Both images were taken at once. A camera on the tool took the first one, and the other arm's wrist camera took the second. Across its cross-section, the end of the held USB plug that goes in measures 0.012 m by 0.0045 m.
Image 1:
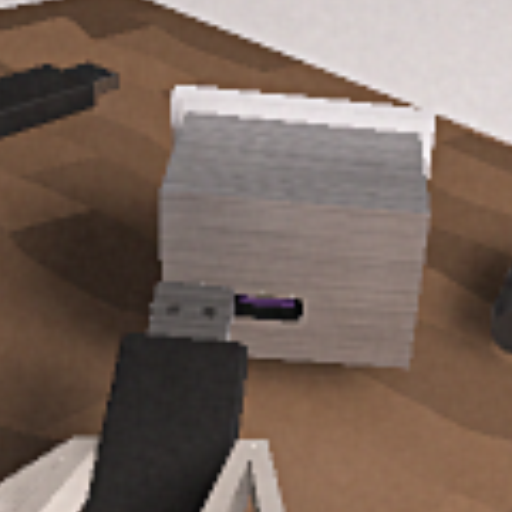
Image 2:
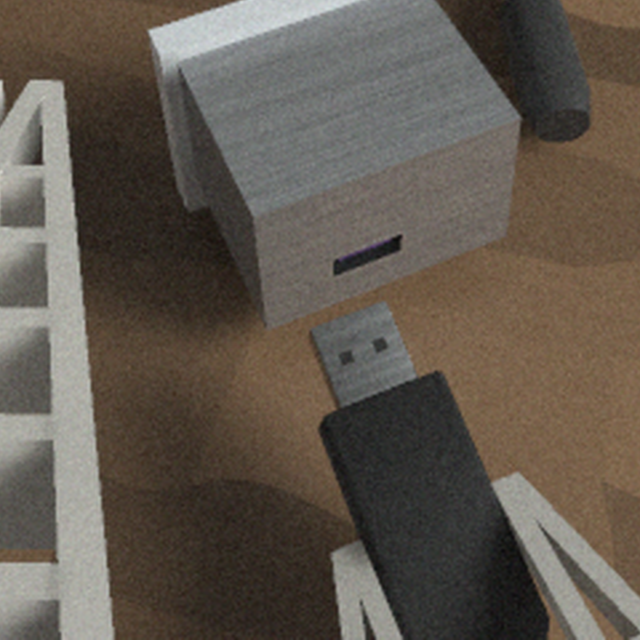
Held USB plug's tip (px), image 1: (196, 292)
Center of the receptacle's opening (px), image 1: (267, 308)
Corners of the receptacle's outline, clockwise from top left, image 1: (232, 294), (303, 299), (301, 322), (232, 317)
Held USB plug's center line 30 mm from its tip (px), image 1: (169, 450)
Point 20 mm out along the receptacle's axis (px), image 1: (259, 372)
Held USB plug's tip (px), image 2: (346, 318)
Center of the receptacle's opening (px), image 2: (367, 255)
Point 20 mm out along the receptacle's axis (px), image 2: (423, 356)
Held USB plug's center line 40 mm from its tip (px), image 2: (461, 599)
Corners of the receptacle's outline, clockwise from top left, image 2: (332, 260), (401, 233), (401, 250), (333, 276)
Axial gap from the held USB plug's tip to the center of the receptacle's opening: 15.6 mm
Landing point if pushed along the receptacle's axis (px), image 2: (304, 236)
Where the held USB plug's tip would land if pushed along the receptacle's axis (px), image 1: (206, 245)

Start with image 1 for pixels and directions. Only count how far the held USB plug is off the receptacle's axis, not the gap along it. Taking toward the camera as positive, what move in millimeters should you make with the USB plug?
-10.3 mm

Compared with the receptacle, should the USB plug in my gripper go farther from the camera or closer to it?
It should go farther from the camera.

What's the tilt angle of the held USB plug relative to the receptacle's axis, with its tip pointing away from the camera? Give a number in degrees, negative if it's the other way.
-18

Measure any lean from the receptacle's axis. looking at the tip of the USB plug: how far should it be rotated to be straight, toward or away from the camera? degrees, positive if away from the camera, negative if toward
+18°

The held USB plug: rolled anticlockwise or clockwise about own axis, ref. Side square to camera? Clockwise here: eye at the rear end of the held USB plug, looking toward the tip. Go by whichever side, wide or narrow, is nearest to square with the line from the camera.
Anticlockwise

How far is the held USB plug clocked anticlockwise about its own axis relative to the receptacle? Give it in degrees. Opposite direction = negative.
0

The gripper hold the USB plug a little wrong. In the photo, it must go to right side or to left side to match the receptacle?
Right side

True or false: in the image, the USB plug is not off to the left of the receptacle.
False

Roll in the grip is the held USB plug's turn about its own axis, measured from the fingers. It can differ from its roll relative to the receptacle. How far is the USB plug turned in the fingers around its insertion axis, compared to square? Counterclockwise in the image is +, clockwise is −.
-7°

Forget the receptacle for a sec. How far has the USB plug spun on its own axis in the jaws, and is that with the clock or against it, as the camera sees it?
7 degrees with the clock
